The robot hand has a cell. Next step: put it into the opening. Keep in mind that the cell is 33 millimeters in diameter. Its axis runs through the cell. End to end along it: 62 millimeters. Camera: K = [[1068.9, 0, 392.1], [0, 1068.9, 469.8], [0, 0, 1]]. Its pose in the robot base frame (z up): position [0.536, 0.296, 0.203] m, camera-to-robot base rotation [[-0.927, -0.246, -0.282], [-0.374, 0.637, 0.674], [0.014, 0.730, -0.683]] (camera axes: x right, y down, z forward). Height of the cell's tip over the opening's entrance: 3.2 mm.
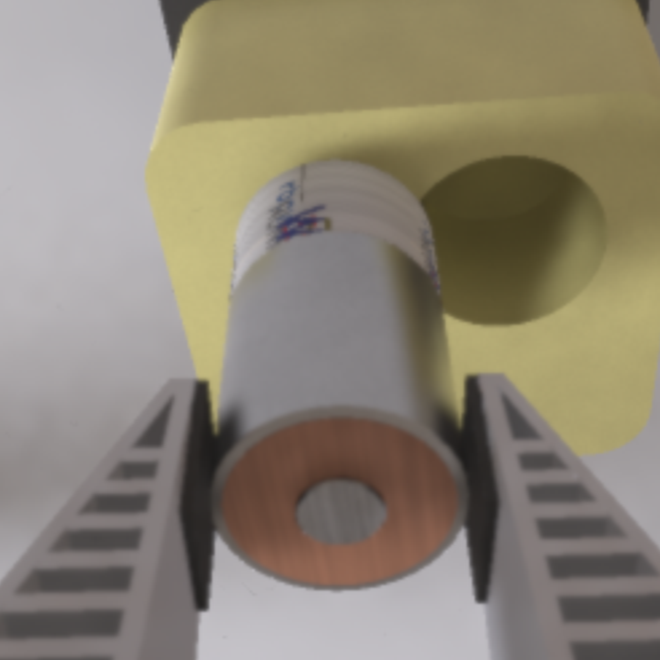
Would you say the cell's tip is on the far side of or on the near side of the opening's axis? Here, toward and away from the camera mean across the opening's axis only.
near side
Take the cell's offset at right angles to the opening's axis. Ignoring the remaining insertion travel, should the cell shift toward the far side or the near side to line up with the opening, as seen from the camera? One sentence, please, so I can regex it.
It should shift toward the far side.
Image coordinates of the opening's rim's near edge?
[506, 155]
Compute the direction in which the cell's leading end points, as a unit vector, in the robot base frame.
[0.01, 0.07, -1.00]
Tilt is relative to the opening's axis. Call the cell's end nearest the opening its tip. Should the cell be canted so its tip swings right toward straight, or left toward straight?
Right
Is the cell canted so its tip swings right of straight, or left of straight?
Left
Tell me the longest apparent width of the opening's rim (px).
205 px
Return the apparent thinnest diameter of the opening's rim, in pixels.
168 px
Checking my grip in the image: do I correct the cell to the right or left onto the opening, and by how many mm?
Right, 28.9 mm
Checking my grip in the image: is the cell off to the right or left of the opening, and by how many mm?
Left, 28.9 mm
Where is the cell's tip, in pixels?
[334, 250]
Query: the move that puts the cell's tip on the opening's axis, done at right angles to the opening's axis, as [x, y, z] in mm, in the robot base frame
[-27.6, -9.1, 0.0]
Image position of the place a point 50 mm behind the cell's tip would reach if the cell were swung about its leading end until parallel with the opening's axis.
[326, 467]
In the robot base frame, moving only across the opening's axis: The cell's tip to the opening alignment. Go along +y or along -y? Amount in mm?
-y, 9.1 mm
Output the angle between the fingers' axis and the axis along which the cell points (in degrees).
0°
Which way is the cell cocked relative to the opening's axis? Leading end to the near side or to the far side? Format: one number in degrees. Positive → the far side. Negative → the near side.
+4
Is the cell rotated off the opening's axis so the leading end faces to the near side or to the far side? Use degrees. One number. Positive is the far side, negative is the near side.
+4
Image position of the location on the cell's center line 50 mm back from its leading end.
[339, 449]
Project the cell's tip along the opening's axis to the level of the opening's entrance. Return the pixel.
[335, 239]
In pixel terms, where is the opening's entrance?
[505, 246]
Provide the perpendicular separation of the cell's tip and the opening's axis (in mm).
29.1 mm
